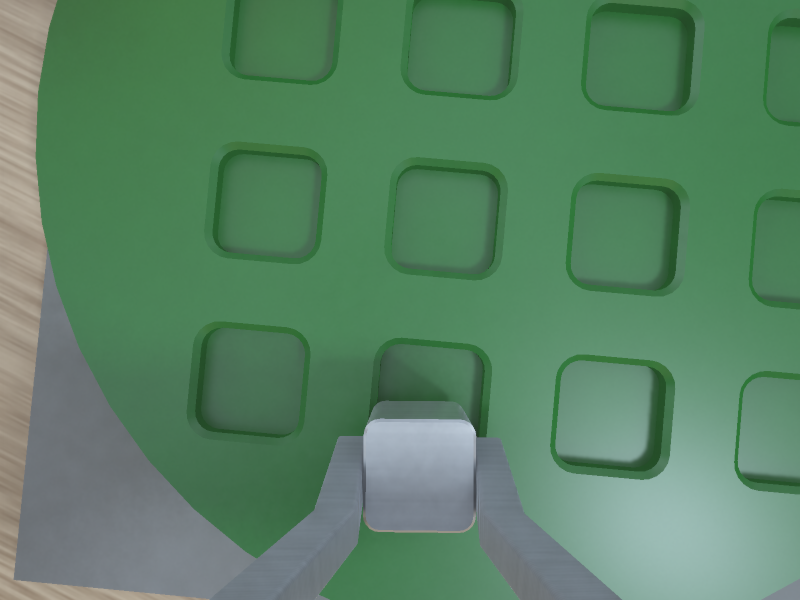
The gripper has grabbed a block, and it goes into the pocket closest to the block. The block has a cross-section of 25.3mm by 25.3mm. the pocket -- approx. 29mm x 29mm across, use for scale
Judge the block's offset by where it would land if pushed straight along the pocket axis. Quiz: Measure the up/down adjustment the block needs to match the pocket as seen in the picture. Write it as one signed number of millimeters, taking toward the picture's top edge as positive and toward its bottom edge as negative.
+12.8 mm
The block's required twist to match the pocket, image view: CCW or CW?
CW
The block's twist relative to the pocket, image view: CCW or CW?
CCW
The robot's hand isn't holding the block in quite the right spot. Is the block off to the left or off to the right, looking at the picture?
It's off to the left.
